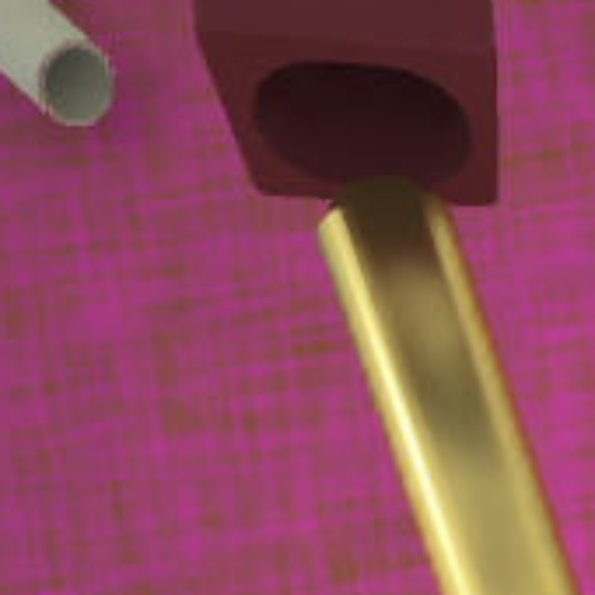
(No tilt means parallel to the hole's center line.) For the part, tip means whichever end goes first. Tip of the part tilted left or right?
Left

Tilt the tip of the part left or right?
Right

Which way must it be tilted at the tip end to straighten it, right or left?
right

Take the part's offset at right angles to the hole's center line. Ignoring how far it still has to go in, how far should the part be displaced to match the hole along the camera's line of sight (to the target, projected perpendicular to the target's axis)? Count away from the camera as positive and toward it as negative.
-6.5 mm

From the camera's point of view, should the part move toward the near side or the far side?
Toward the near side.

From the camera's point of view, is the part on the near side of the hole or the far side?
The far side.
